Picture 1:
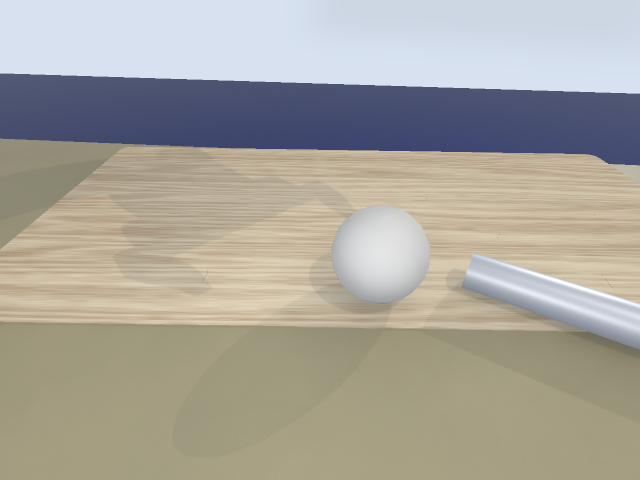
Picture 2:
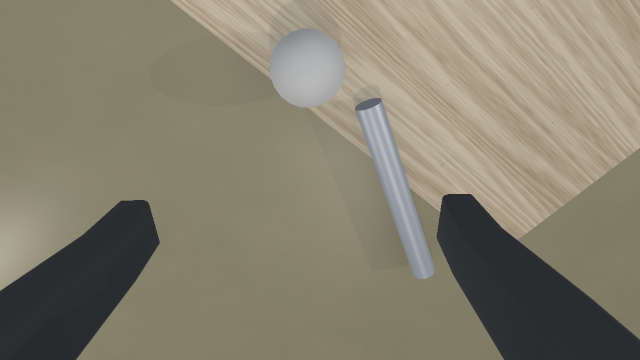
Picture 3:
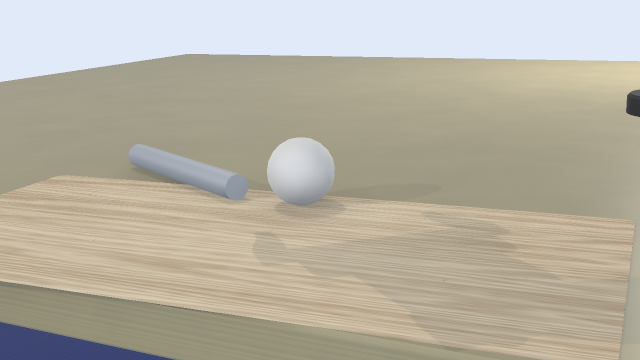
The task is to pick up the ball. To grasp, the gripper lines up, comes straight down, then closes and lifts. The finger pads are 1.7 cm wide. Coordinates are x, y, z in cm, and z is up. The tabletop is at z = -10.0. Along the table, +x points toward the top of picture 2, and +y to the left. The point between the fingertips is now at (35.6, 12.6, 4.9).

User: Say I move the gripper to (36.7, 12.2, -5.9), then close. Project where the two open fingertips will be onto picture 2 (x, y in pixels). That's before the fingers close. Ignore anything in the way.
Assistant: (235, 93) and (395, 89)

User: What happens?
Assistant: It slips out of the fingers as they lift.

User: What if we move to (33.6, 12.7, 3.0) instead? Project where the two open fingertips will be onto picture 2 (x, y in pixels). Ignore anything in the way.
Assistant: (181, 238) and (413, 234)

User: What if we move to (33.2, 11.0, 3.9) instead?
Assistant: (220, 263) and (463, 259)
